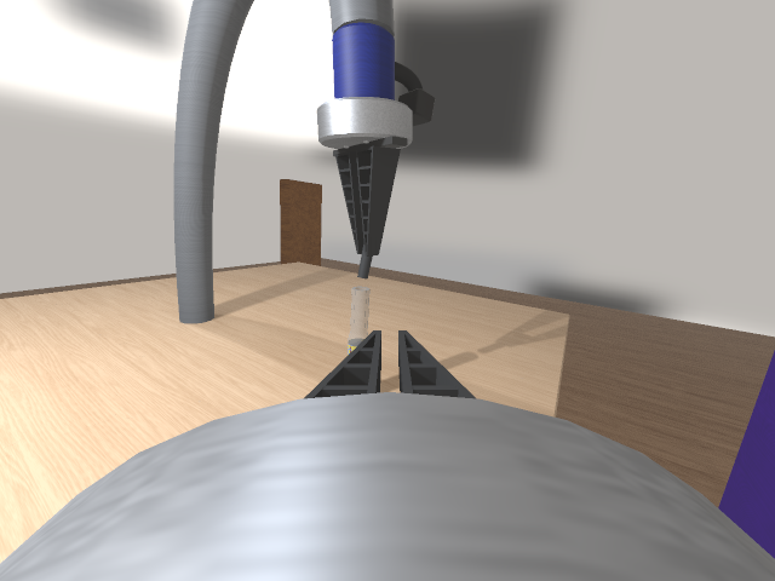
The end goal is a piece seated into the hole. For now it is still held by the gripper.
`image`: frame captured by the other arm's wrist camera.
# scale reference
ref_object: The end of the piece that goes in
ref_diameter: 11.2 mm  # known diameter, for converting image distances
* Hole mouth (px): (361, 288)
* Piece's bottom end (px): (362, 277)
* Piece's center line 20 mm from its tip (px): (366, 258)
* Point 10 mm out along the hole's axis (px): (361, 278)
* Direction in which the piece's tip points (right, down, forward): [-0.21, 0.97, 0.09]
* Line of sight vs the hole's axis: 76.0 degrees
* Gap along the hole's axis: 11.1 mm
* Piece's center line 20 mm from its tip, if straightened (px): (363, 258)
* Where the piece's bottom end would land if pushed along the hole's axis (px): (362, 288)
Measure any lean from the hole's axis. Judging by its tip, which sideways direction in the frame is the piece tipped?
Left
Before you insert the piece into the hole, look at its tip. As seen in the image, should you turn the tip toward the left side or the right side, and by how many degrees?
The right side, 8.9 degrees
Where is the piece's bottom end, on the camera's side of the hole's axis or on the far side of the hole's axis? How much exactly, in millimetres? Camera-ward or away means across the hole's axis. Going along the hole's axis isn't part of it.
Hard to tell from this view: somewhere between 4.0 mm to the camera's side and 17.0 mm to the far side. A closer look or another angle would help.
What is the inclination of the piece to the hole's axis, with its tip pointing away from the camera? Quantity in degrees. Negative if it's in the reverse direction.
-6.4
